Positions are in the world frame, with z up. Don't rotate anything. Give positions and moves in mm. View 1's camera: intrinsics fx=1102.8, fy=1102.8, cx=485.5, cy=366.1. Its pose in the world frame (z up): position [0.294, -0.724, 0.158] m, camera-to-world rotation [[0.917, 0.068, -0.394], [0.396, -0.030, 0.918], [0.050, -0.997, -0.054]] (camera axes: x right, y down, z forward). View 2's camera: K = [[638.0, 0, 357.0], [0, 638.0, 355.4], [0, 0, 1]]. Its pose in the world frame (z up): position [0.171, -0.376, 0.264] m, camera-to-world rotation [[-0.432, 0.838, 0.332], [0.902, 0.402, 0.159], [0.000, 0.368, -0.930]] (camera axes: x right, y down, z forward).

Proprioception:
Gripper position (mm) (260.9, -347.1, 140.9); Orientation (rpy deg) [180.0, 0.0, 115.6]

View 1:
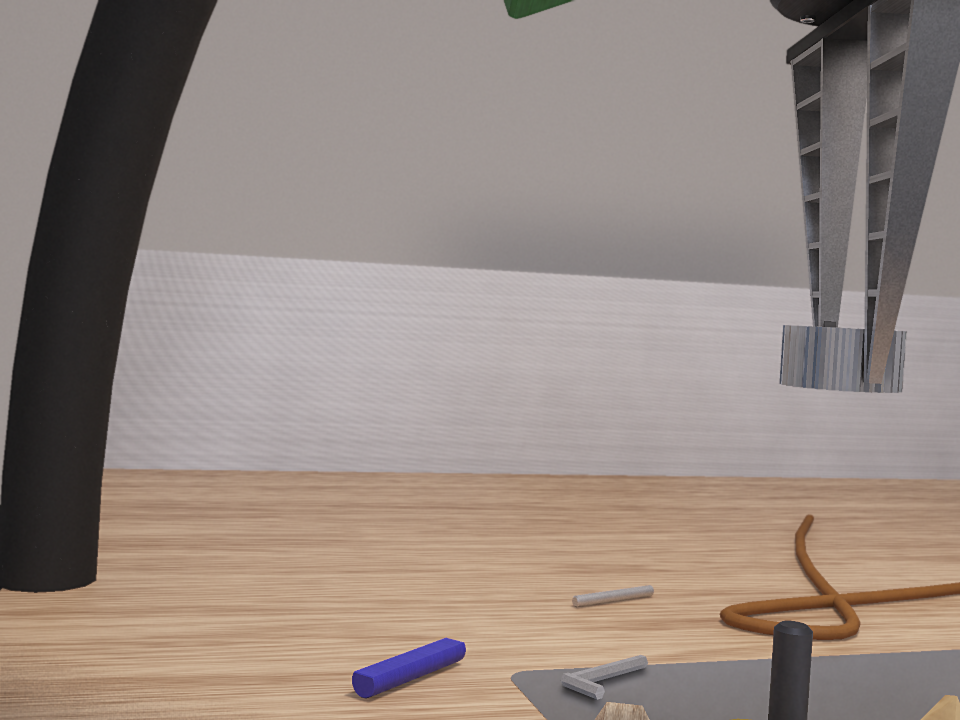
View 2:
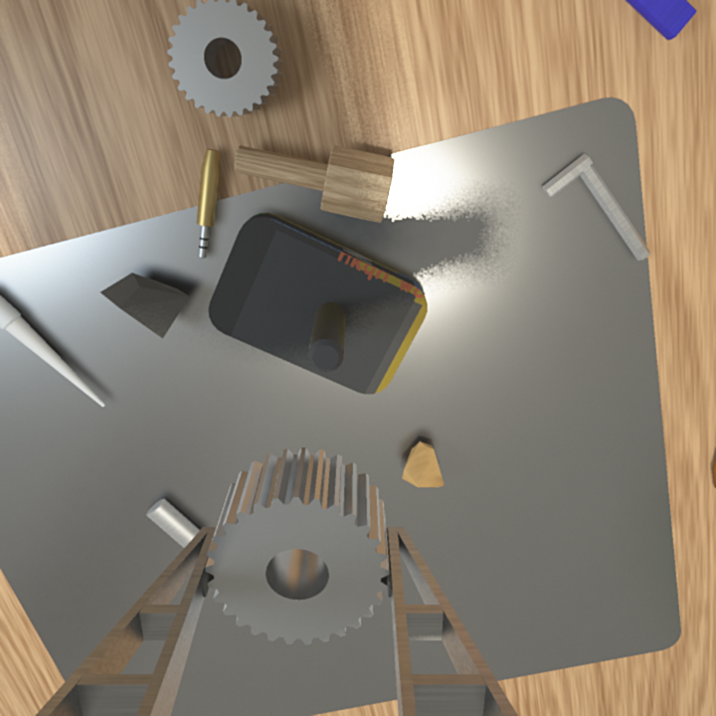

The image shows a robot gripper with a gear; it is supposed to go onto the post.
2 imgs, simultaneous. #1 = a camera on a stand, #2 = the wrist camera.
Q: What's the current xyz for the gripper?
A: (260.9, -347.1, 140.9)
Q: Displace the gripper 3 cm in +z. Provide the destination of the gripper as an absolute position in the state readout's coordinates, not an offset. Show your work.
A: Now at (260.9, -347.1, 140.9)
Move by (0.0, 0.0, 30.0)
x: 260.9 + 0.0 = 260.9
y: -347.1 + 0.0 = -347.1
z: 140.9 + 30.0 = 170.9
=> (260.9, -347.1, 170.9)
